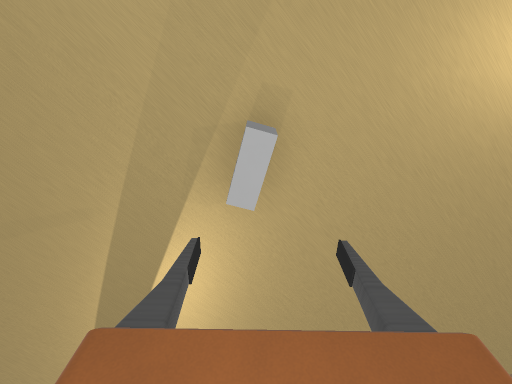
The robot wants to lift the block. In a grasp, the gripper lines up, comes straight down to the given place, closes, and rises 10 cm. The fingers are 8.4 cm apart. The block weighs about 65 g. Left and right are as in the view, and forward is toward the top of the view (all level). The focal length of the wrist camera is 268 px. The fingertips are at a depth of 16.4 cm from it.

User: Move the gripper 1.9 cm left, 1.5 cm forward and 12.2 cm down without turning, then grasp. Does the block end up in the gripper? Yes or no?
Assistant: Yes

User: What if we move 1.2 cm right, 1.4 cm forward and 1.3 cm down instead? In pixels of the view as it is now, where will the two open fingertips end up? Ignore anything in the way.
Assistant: (221, 214) and (353, 216)

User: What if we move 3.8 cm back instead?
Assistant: (205, 292) and (329, 294)

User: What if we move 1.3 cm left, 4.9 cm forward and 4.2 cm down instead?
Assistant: (186, 148) and (310, 151)

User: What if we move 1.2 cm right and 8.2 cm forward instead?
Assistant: (209, 105) and (382, 108)

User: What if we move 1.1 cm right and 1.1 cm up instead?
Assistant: (215, 256) and (360, 258)

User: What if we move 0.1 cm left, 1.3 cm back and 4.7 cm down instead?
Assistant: (211, 223) and (317, 225)

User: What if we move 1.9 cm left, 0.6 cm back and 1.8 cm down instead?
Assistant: (178, 236) and (301, 238)

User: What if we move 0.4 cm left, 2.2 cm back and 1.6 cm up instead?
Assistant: (191, 290) and (332, 293)
